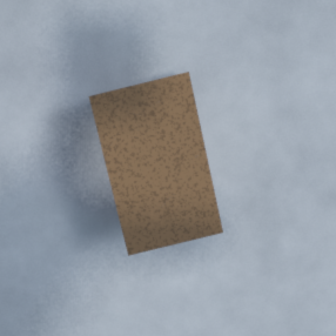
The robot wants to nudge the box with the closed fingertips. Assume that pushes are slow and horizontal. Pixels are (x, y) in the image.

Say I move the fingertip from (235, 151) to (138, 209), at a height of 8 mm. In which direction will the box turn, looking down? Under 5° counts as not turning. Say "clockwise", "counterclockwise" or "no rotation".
clockwise
